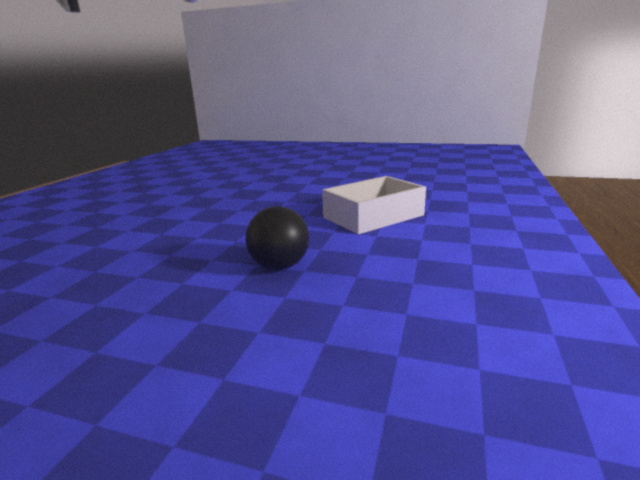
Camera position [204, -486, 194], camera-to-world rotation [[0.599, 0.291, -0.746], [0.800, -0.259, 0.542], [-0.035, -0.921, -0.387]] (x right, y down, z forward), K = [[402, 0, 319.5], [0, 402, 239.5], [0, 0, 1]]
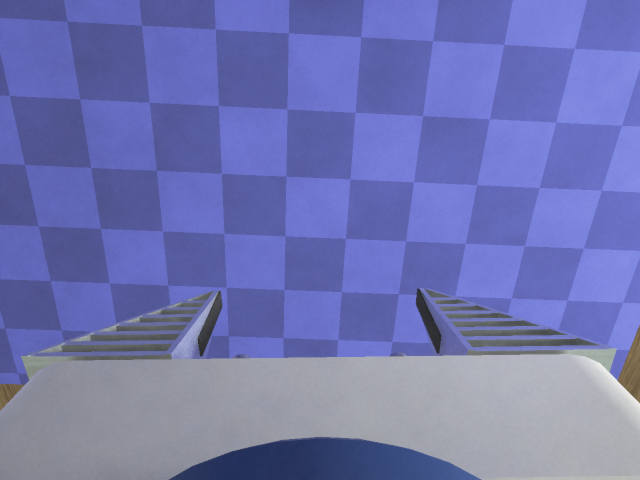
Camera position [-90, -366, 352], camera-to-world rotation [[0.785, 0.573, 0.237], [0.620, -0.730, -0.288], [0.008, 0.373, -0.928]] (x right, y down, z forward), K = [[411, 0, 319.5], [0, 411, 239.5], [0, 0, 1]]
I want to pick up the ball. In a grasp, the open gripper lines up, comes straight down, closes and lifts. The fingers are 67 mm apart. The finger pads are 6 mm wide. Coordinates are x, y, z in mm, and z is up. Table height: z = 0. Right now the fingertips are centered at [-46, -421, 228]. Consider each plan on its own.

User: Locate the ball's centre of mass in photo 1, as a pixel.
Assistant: [277, 238]

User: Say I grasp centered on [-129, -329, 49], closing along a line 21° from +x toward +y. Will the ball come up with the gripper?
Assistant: No.

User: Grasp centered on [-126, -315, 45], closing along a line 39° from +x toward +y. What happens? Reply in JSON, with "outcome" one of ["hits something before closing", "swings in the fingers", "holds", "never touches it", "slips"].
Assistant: {"outcome": "slips"}
